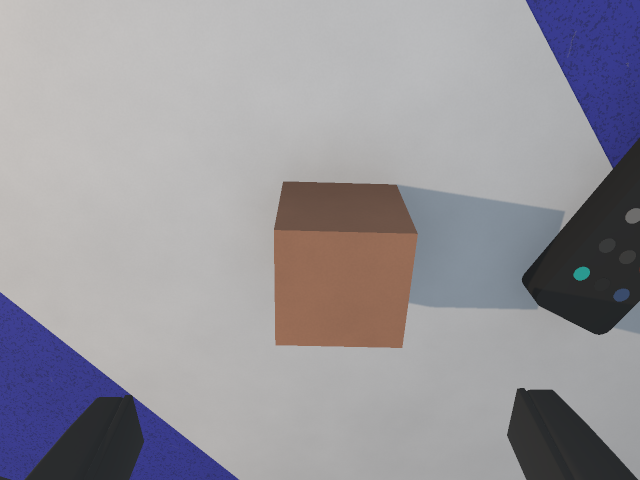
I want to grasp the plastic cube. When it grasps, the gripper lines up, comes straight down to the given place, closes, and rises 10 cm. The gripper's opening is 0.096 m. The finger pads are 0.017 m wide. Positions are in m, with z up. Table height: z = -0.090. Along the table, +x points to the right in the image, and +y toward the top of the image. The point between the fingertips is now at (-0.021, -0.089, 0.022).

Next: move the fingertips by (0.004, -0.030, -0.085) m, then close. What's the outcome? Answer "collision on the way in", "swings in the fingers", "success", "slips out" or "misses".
success

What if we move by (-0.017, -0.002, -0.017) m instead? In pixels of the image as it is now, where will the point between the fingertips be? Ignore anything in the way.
(266, 376)

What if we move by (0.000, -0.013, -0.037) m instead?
(323, 358)

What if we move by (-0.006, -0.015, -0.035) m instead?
(306, 366)

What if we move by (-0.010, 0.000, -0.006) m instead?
(288, 398)

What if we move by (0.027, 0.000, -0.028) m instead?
(409, 344)
